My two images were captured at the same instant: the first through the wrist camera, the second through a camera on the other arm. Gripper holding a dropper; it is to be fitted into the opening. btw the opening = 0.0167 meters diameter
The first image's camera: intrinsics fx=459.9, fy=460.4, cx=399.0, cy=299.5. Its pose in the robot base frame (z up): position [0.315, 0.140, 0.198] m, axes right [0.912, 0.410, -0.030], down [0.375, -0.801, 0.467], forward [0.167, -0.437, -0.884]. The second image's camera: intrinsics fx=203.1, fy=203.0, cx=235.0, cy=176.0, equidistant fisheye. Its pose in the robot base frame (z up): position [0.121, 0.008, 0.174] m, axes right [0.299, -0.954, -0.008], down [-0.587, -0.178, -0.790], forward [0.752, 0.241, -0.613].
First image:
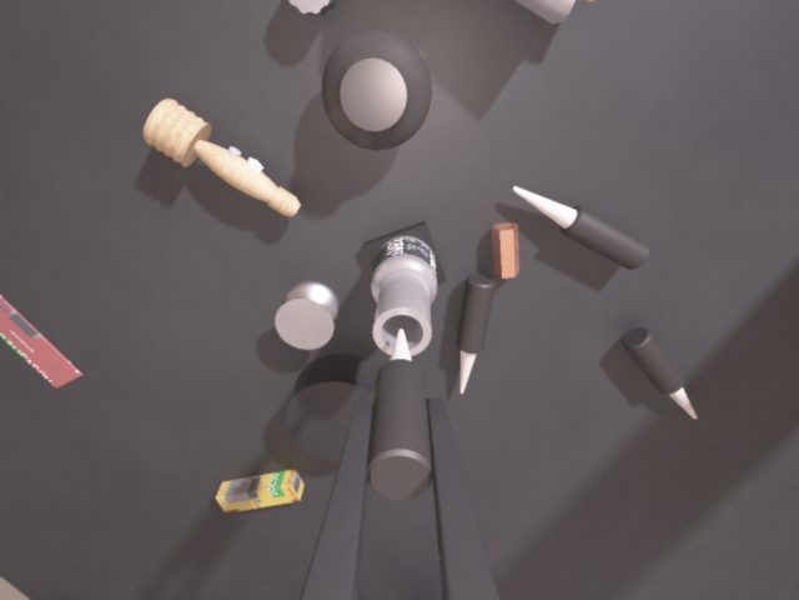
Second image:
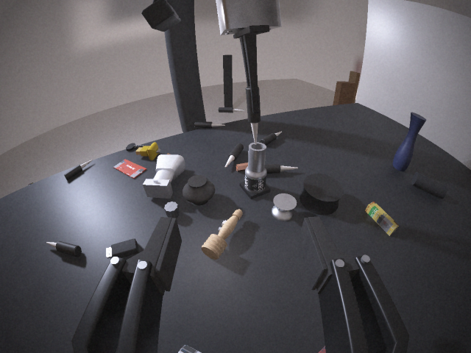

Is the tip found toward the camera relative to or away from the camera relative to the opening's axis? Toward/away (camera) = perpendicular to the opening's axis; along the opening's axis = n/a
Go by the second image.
toward
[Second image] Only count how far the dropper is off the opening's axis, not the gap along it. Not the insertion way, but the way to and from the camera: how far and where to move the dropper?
1.0 mm farther from the camera
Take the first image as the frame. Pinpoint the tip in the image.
(401, 331)
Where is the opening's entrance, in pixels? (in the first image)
(402, 333)
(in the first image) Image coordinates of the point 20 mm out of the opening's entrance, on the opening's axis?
(400, 362)
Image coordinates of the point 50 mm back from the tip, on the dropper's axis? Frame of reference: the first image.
(400, 411)
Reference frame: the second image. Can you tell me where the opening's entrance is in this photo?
(257, 146)
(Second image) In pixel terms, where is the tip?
(255, 144)
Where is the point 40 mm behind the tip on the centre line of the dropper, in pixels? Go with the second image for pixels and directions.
(254, 115)
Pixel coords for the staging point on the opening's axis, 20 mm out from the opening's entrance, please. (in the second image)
(258, 132)
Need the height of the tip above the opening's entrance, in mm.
3.3 mm
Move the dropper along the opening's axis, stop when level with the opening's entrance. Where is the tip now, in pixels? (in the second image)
(255, 146)
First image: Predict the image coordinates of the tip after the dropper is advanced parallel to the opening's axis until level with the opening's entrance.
(401, 327)
